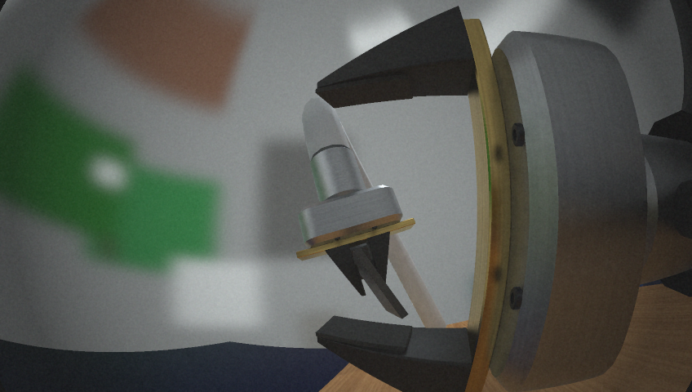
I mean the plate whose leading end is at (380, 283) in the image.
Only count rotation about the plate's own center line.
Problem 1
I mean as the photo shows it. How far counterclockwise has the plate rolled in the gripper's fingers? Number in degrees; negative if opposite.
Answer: +18

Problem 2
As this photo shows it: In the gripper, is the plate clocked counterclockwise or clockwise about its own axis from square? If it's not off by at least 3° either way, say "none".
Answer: Counterclockwise

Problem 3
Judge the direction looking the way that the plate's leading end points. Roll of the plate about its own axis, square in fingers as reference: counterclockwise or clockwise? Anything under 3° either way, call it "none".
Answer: Clockwise
